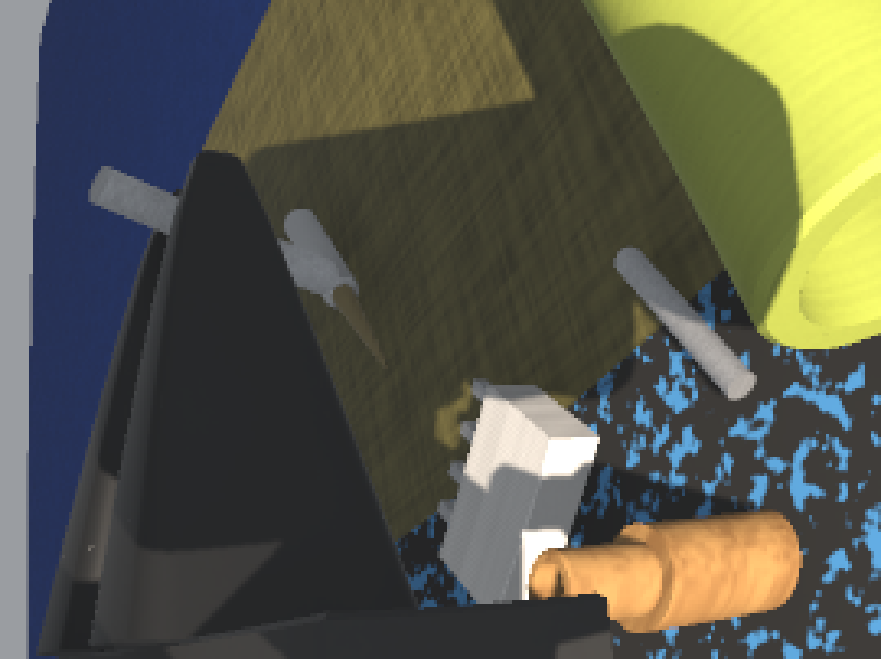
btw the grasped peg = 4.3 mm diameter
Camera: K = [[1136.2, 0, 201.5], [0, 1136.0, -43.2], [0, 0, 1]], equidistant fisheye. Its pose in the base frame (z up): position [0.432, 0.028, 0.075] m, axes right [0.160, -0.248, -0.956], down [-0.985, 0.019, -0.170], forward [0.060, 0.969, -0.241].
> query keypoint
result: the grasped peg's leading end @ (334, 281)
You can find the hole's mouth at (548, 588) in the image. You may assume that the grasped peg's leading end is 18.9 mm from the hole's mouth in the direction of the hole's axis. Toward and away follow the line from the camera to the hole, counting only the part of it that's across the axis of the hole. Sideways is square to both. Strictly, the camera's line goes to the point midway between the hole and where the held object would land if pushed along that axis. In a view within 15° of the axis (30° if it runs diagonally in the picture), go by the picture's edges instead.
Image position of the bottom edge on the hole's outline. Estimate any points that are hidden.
(546, 615)

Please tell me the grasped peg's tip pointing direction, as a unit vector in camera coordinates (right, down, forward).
[0.83, 0.44, 0.34]

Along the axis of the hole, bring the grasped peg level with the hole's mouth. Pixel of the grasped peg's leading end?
(470, 290)

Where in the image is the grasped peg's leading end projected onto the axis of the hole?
(393, 599)

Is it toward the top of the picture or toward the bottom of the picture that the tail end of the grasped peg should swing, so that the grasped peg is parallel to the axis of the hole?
down

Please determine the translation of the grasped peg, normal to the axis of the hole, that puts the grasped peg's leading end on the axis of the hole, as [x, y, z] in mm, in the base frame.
[-26.8, -30.8, 0.0]

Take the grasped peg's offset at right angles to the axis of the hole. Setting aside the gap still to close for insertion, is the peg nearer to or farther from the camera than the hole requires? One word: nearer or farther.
farther

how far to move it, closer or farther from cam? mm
closer, 19 mm

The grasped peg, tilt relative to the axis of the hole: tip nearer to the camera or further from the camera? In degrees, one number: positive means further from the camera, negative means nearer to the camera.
13.0

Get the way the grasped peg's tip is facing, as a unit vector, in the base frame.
[-0.28, 0.13, -0.95]

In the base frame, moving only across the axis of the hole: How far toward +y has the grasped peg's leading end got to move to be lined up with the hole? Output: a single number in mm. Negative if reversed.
-31
